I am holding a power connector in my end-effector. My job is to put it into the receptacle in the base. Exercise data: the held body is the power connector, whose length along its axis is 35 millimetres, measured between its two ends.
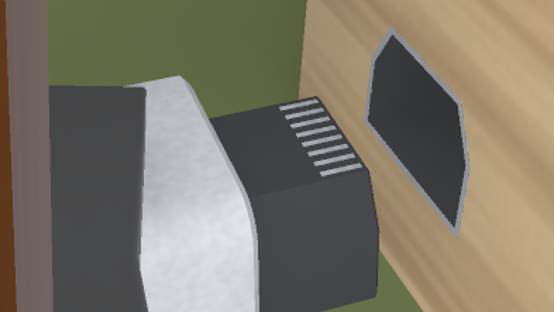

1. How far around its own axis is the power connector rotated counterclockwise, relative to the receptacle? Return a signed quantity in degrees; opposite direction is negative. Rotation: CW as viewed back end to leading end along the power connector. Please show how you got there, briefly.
Across its leading end, its midline runs from (341, 235) to (343, 130)
Matched to the receptacle, that would run from (340, 233) to (344, 132)
So it's rolled about 3° counterclockwise
=> 3
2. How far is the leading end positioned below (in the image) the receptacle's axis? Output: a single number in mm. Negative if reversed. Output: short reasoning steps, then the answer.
Leading end at (342, 184), receptacle at (416, 120)
Gap along the axis ≈ 8.5 mm
Pushed straight in, it lands at (427, 163)
Its miss has a component of 44.2 px down in the image
Scale that way ≈ 11.31 px/mm
Offset = 44.2 / 11.31 = 3.9 mm
=> 3.9
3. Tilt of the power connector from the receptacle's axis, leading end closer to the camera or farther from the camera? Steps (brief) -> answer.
If it were straight, the power connector would be seen about 67° from end-on
It's seen about 72° from end-on
Its back end leans 72 - 67 = 5° farther from the camera, so its leading end points closer to the camera
=> closer
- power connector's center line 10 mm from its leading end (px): (233, 209)
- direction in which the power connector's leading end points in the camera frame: [0.95, -0.16, 0.28]
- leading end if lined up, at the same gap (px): (331, 139)
